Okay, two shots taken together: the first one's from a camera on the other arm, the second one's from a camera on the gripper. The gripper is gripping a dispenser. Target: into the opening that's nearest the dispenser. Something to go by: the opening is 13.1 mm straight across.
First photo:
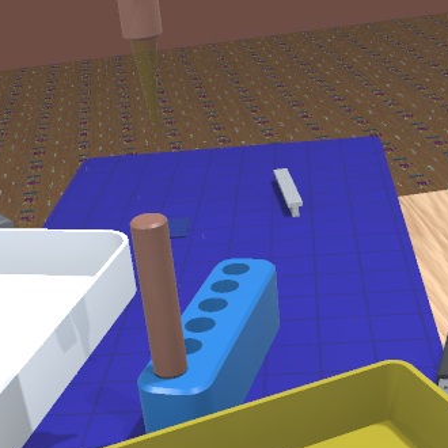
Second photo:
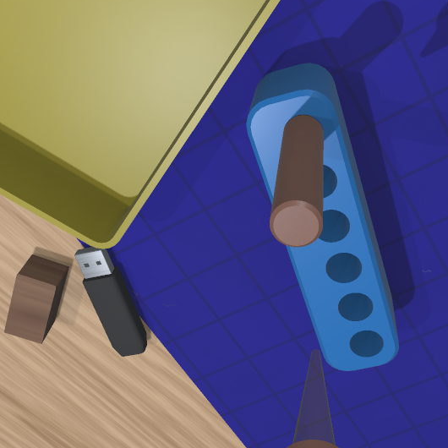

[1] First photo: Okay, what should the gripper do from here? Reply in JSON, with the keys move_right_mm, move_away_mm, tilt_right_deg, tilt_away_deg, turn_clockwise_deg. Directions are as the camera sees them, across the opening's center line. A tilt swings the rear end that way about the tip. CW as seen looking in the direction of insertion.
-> {"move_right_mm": 0.2, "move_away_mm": -0.5, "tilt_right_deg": 0, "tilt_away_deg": 0, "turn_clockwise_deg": 0}
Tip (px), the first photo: [155, 129]
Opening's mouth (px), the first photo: [186, 346]
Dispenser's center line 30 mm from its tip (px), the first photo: [143, 39]
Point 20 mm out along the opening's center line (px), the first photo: [180, 302]
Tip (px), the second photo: [315, 352]
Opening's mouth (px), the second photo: [317, 181]
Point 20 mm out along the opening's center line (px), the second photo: [317, 209]
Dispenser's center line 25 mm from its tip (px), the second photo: [314, 438]
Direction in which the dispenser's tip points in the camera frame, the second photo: [0.04, -0.48, 0.88]
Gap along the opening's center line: 87.8 mm
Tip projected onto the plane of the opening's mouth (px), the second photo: [319, 182]
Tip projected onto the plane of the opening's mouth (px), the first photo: [185, 345]
